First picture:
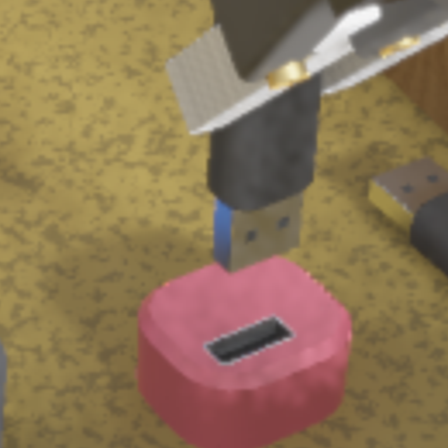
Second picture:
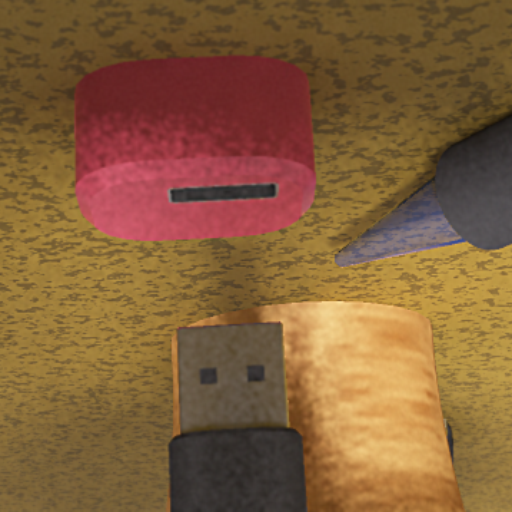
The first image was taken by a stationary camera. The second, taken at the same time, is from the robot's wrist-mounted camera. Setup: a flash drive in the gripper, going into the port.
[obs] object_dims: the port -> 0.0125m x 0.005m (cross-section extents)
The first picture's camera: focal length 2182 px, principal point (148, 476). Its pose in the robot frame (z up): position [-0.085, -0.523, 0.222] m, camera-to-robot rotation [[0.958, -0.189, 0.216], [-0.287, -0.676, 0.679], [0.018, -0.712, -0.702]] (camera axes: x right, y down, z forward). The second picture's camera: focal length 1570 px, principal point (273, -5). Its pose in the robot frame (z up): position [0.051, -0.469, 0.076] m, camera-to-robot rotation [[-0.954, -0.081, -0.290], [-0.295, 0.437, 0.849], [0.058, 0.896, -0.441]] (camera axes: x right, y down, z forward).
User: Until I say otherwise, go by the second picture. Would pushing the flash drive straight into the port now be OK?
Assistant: Yes. It's lined up and straight, so slide it straight in.
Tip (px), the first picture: (255, 253)
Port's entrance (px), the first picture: (249, 340)
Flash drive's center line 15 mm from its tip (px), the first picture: (261, 166)
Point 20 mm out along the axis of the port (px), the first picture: (256, 231)
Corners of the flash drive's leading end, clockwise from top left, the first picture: (211, 258), (281, 230), (300, 247), (229, 276)
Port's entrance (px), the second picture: (223, 192)
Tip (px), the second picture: (229, 328)
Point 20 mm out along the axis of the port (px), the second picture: (231, 361)
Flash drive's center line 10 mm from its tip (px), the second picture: (234, 418)
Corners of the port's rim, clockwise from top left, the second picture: (169, 188), (276, 183), (275, 197), (171, 202)
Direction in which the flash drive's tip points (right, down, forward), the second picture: [-0.06, -0.90, 0.44]
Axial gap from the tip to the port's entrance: 16 mm
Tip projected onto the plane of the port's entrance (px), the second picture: (223, 192)
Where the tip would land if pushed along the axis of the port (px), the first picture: (249, 341)
